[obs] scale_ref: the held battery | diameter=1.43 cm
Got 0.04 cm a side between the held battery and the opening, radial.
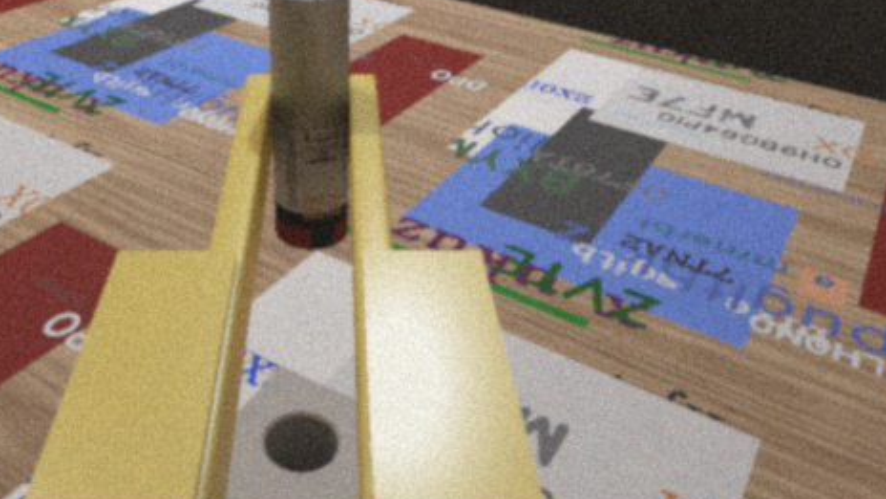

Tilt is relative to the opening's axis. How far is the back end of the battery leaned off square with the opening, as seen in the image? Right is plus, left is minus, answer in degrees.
-2°
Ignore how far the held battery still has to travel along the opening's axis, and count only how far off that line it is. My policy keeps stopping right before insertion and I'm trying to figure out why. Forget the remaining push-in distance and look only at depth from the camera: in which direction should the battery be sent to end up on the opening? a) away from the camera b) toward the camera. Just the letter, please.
b
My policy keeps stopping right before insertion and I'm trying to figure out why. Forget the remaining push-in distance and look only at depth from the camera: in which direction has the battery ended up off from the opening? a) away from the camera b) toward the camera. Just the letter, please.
a
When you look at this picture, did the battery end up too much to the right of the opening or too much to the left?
right
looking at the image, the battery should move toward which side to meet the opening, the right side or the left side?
the left side
